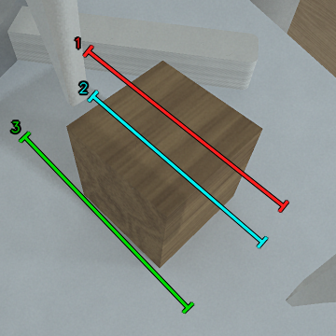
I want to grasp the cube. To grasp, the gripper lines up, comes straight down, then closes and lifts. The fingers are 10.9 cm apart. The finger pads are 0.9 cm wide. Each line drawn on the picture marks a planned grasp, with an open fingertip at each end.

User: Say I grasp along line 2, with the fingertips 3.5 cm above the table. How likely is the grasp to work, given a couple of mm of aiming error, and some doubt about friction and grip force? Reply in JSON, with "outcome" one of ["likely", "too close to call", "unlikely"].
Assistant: {"outcome": "likely"}
